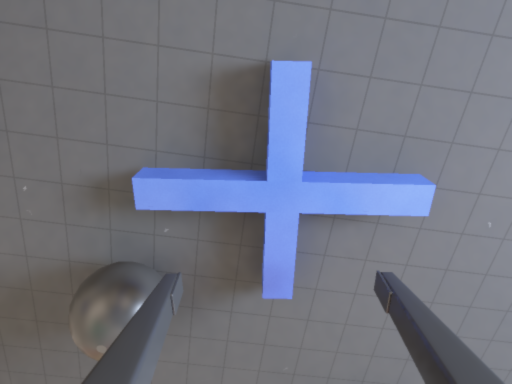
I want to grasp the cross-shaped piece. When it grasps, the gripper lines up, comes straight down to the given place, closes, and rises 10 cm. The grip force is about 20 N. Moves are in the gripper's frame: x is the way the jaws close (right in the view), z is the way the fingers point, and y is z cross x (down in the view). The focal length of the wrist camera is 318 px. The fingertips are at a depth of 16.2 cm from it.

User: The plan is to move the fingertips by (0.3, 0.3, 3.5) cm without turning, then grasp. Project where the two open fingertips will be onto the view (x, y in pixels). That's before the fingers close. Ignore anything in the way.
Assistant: (199, 249) and (358, 248)

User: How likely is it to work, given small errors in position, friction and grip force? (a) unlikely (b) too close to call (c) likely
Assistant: c

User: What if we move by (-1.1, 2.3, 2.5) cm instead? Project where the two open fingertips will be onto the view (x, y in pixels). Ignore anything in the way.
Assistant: (176, 287) and (337, 285)

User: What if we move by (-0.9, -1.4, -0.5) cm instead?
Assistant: (158, 264) and (363, 263)

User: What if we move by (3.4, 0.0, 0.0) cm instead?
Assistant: (248, 280) and (441, 279)

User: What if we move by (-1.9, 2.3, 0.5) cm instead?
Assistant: (153, 309) and (331, 308)

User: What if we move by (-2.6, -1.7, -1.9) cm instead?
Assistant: (108, 276) and (334, 274)

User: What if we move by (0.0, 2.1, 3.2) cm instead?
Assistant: (196, 276) and (352, 275)
